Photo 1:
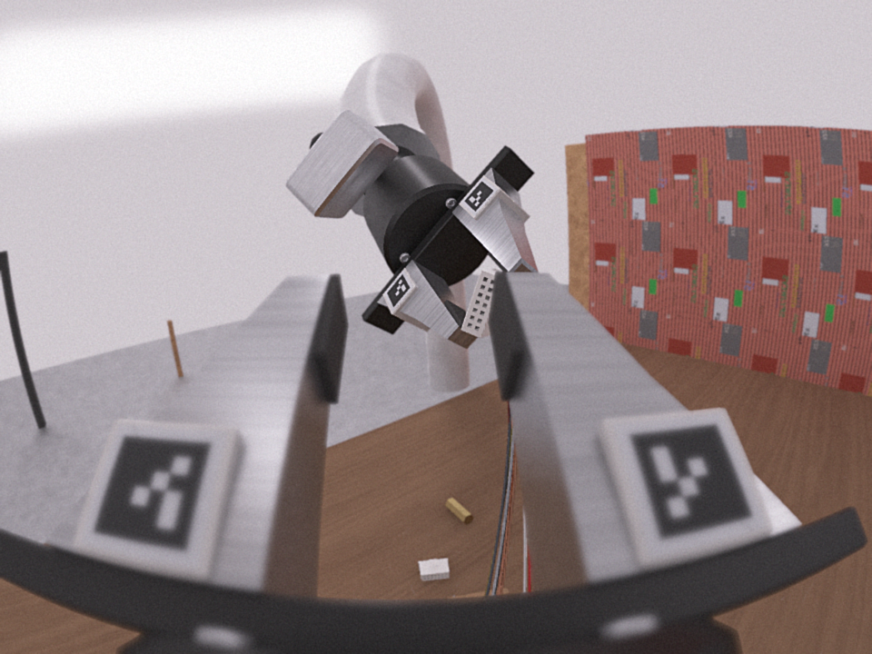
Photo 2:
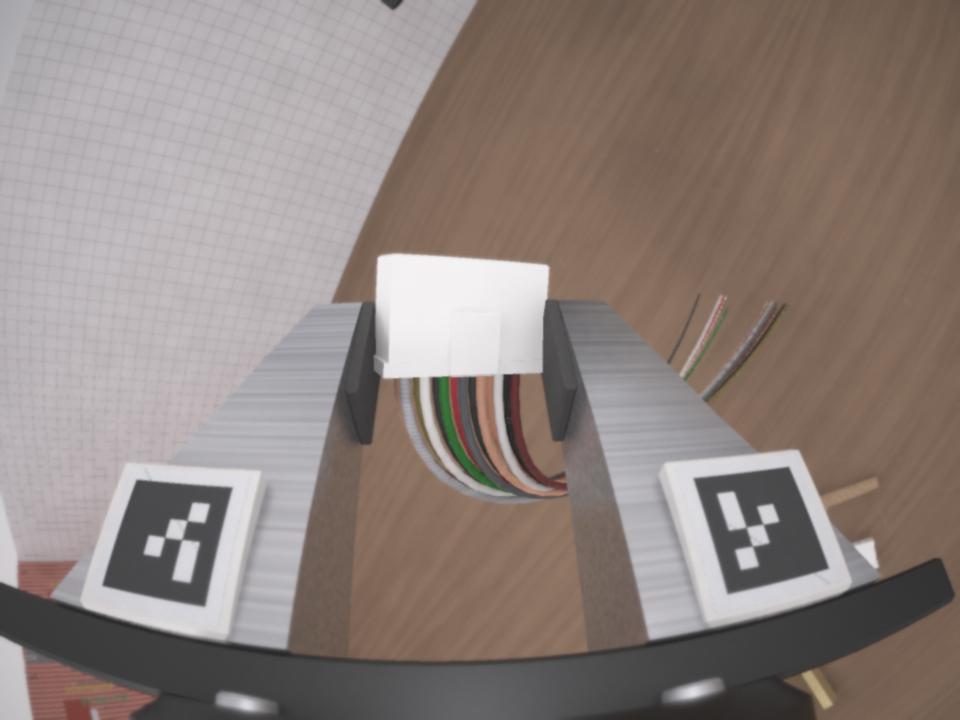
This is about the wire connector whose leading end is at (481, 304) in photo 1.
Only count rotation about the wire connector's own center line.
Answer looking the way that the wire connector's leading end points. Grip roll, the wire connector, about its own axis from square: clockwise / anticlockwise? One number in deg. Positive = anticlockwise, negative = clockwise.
-23
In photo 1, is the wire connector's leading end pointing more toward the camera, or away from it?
toward
